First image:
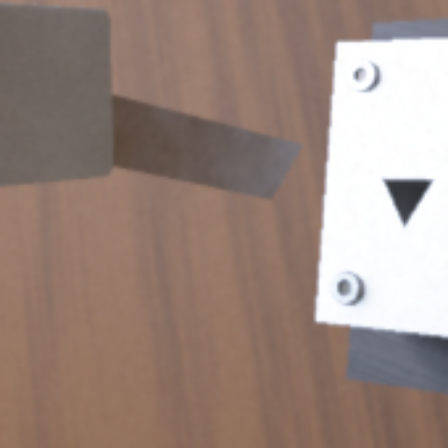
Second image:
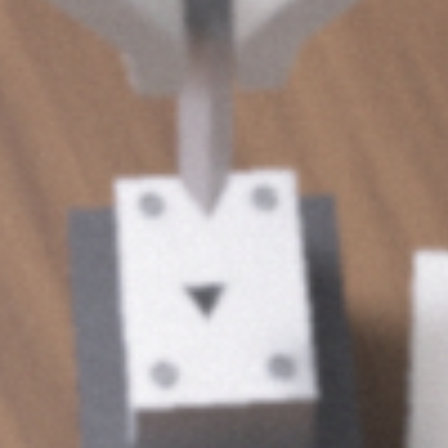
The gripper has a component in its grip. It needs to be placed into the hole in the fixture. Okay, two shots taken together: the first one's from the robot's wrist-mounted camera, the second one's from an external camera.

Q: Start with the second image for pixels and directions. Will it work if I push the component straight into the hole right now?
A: Yes. It's lined up and straight, so guide it straight in.
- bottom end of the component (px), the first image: (274, 162)
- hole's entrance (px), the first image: (406, 195)
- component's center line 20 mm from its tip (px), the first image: (184, 140)
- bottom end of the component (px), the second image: (206, 196)
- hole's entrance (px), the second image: (205, 296)
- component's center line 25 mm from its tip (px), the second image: (206, 120)
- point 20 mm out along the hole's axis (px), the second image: (206, 241)
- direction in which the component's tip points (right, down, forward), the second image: [0.05, 0.55, 0.83]
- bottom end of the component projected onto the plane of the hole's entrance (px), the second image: (205, 296)
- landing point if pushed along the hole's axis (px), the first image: (406, 194)
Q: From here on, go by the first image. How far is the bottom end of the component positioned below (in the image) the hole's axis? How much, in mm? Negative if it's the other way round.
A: 0
